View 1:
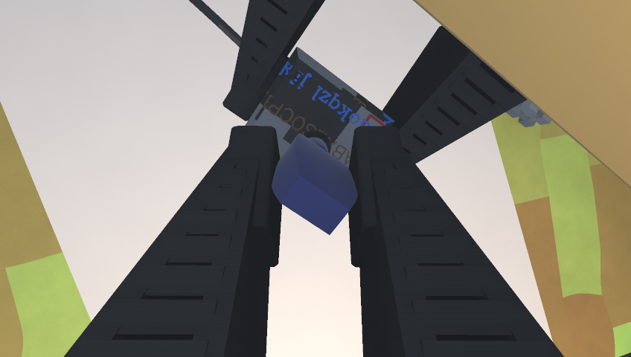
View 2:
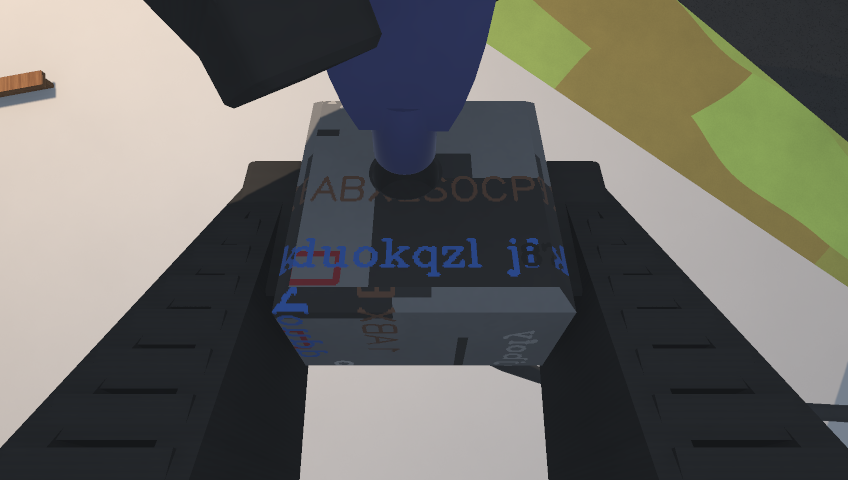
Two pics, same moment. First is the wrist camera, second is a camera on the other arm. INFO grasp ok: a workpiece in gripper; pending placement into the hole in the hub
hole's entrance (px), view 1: (314, 147)
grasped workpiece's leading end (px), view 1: (313, 150)
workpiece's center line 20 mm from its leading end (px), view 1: (314, 176)
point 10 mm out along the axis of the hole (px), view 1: (314, 159)
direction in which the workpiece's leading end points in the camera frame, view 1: [-0.01, -0.29, 0.96]
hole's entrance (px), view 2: (405, 171)
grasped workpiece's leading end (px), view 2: (404, 151)
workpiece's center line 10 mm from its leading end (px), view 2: (403, 68)
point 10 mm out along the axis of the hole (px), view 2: (401, 93)
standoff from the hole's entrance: 3 mm
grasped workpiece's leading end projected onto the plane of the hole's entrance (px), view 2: (405, 170)
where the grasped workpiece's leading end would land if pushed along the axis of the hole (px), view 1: (313, 147)
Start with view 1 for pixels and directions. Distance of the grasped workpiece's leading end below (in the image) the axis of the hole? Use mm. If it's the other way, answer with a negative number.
0
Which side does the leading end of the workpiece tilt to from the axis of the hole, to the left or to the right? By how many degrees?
0°
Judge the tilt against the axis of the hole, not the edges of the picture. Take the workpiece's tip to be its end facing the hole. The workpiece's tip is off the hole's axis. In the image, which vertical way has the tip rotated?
Down
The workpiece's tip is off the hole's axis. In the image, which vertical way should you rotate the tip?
Up
